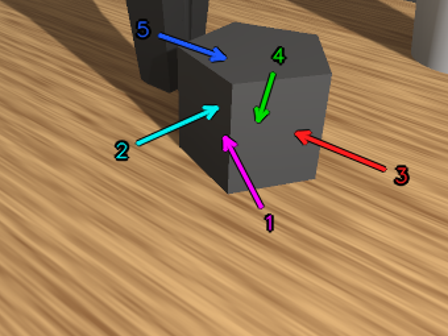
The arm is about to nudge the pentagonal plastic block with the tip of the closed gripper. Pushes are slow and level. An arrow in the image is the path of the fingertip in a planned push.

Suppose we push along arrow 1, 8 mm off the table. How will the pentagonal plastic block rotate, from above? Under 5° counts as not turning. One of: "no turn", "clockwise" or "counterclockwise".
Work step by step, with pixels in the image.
The push goes from [261, 206] to [225, 137].
In the image, it goes mostly up.
The center of mass is at [254, 102]. Projected to the push's height, it's at [252, 131].
The push's line passes left of the center of mass.
Pushing up, left of the center of mass, turns it clockwise.
Answer: clockwise
